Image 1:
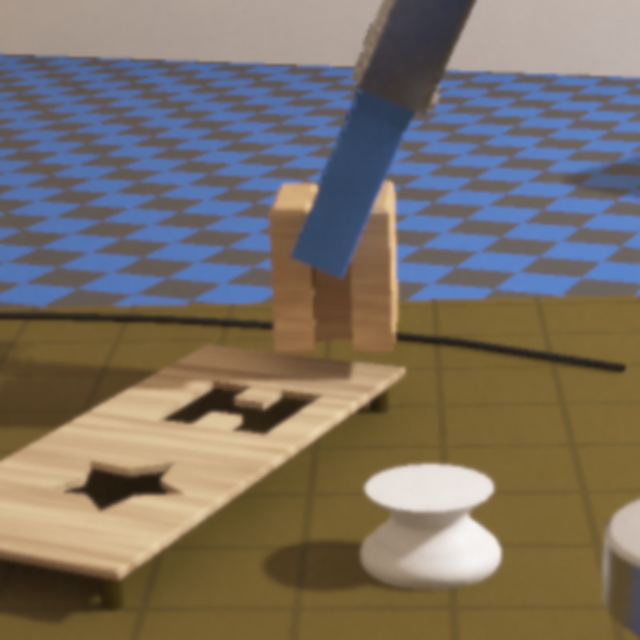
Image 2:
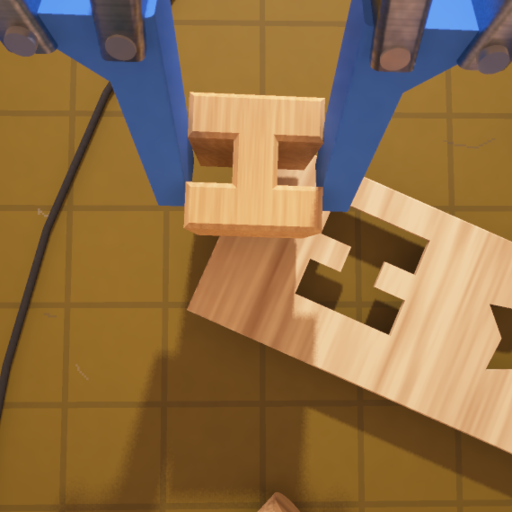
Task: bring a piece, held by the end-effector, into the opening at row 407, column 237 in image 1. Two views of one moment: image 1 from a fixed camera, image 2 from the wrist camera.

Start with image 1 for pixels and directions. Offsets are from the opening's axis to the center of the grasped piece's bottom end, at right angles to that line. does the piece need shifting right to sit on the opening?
no

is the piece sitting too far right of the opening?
yes

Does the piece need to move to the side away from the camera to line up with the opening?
No

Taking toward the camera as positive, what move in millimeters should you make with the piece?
33.6 mm
